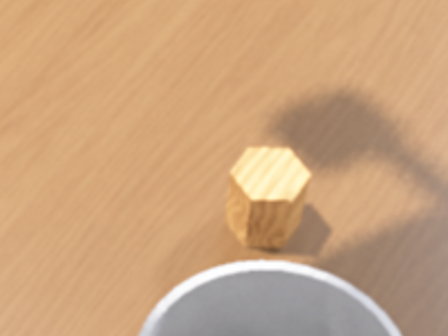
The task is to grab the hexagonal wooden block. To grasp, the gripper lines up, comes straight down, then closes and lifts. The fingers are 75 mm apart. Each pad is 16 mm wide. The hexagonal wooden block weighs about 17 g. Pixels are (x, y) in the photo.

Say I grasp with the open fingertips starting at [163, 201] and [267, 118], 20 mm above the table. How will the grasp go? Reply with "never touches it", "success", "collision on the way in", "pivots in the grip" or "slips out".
never touches it
